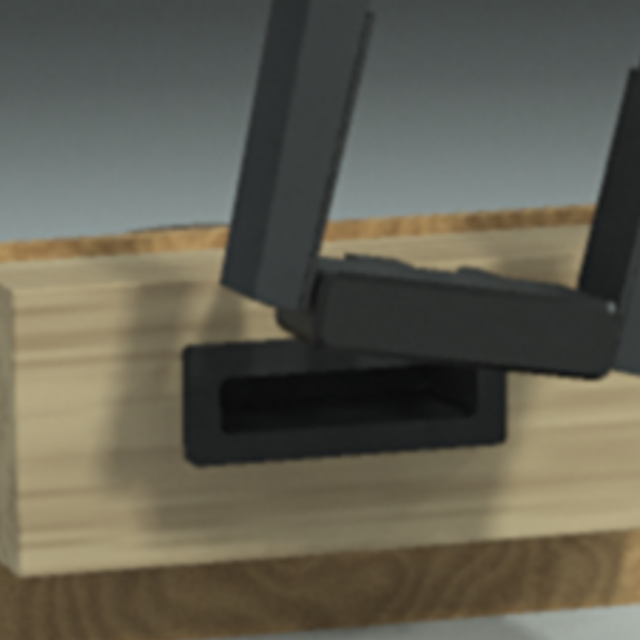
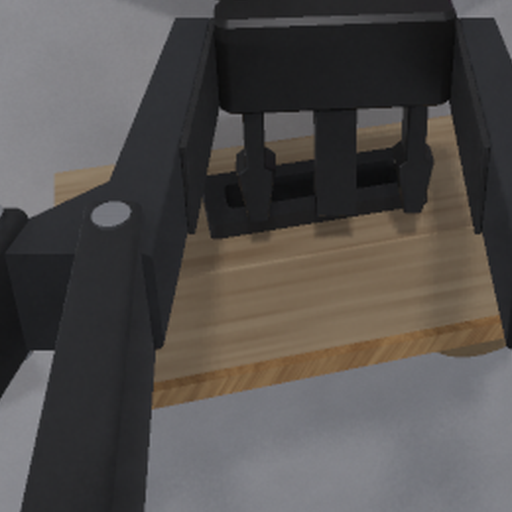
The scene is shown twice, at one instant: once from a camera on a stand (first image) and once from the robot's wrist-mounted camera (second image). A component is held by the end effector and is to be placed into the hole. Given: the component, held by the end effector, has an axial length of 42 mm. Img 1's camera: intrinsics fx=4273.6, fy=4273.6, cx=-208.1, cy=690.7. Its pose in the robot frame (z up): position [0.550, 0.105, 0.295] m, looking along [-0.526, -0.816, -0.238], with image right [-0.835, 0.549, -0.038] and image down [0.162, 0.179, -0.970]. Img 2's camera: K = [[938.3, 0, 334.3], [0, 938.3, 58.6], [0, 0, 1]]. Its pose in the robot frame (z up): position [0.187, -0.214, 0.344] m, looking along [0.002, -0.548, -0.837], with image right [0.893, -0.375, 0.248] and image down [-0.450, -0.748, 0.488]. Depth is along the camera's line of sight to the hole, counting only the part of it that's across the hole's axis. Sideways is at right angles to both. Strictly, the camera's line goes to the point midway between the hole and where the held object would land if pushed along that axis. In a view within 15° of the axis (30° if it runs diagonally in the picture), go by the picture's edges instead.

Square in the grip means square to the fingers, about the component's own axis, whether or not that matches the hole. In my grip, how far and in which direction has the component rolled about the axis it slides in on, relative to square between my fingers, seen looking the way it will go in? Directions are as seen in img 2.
4° counterclockwise

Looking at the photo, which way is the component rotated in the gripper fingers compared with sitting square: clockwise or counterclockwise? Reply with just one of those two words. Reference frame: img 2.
counterclockwise

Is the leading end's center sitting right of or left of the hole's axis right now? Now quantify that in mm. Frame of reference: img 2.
right, 4 mm

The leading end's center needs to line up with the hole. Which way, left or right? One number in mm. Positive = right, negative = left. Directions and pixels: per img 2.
-4

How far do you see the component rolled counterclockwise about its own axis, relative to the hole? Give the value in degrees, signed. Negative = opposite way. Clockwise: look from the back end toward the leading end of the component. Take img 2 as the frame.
-10

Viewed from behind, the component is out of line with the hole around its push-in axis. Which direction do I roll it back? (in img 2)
Counterclockwise

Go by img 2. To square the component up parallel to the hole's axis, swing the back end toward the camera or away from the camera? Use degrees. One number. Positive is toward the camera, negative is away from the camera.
0

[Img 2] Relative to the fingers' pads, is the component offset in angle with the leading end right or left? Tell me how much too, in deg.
0°

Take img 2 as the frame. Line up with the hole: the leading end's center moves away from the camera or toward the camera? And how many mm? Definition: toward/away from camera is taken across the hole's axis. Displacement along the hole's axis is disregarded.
away, 17 mm

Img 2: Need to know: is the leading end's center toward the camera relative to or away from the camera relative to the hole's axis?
toward
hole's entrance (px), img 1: (349, 397)
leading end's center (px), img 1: (364, 281)
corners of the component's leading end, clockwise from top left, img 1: (253, 241), (482, 268), (474, 320), (245, 295)
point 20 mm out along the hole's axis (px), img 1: (396, 422)
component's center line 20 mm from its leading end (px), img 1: (412, 302)
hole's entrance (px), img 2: (313, 183)
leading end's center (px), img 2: (334, 204)
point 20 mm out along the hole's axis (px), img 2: (312, 102)
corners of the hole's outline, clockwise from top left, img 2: (222, 185), (392, 159), (403, 181), (228, 209)
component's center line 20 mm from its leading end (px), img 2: (334, 116)
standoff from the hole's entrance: 8 mm
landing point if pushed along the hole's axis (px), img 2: (334, 236)
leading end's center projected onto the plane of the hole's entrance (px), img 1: (347, 273)
